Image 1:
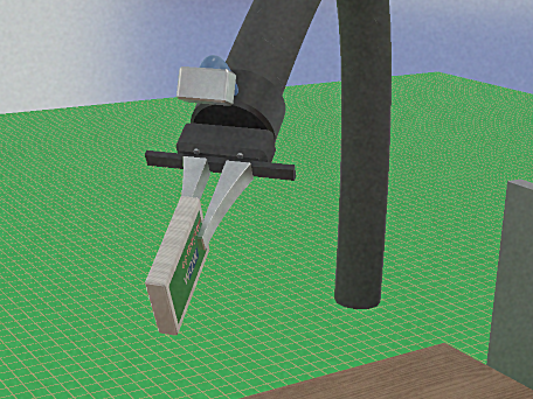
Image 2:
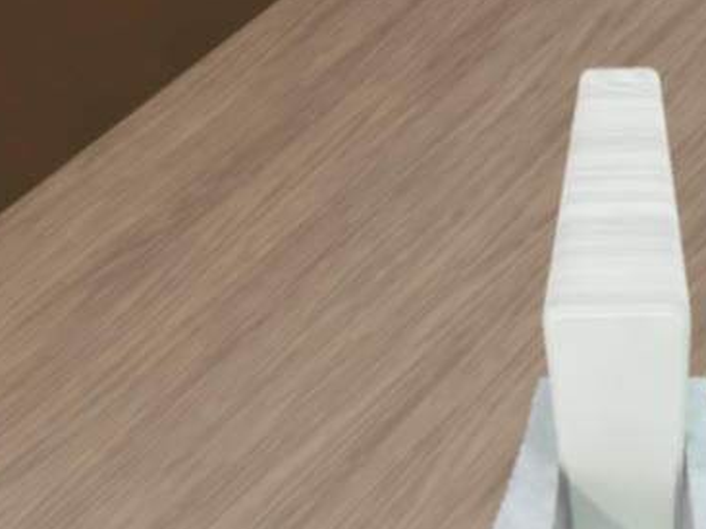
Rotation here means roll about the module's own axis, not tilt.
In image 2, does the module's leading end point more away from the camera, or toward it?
away

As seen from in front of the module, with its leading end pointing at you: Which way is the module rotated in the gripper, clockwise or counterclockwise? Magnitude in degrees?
1° clockwise

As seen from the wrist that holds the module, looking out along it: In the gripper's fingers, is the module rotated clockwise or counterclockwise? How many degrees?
1° counterclockwise

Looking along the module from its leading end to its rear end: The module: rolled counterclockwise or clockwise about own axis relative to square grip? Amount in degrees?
1° clockwise
